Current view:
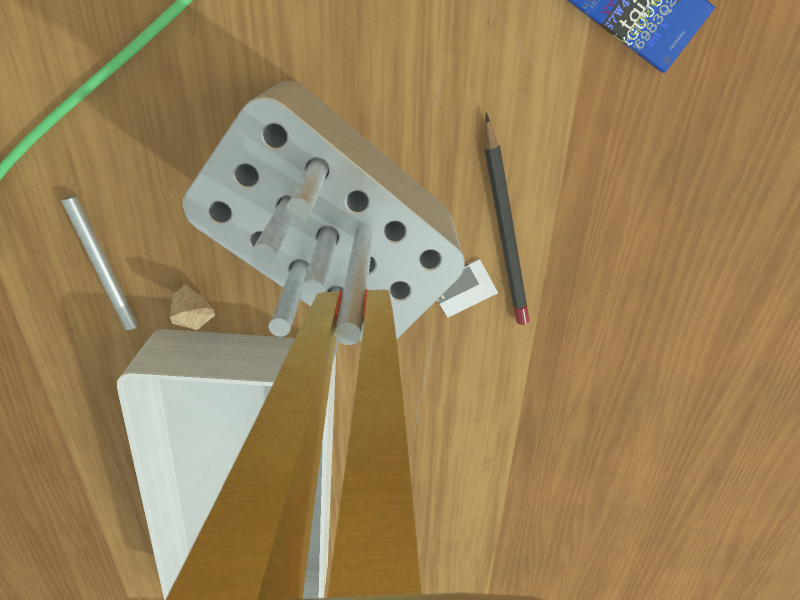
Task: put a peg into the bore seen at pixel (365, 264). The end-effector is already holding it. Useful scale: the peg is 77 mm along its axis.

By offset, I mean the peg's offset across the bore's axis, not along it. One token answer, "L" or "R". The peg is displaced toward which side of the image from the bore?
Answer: L
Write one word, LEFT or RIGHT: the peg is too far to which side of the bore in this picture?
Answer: LEFT
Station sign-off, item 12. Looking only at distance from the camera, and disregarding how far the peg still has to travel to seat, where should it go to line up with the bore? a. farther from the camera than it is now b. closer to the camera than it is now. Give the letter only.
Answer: a
